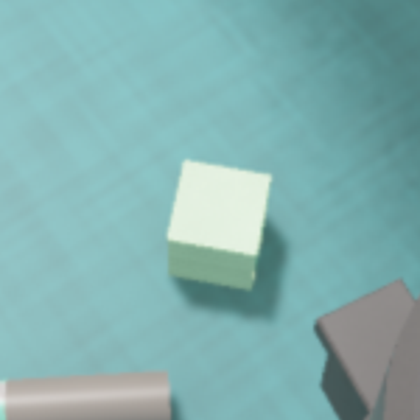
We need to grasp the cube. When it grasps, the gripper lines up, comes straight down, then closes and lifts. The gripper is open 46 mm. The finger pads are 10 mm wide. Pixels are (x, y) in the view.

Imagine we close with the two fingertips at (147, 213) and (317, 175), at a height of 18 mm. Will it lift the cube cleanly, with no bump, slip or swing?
Yes
